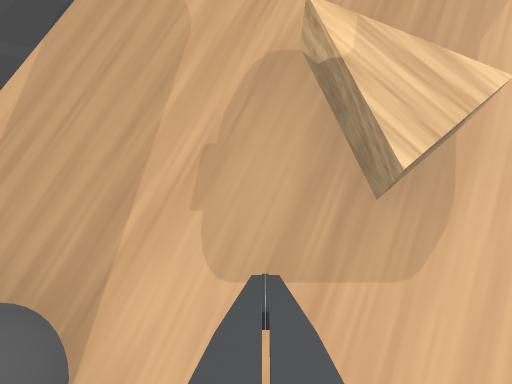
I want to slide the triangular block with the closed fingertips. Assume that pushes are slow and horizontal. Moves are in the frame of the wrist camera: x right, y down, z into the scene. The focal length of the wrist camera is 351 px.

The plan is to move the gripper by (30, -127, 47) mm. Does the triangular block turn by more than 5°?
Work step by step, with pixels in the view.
The push goes from (265, 282) to (323, 1).
In the view, it goes mostly up.
The center of mass is at (390, 97). Projected to the push's height, it's at (384, 108).
The push's line passes left of the center of mass.
Pushing up, left of the center of mass, turns it clockwise.
Answer: Yes.
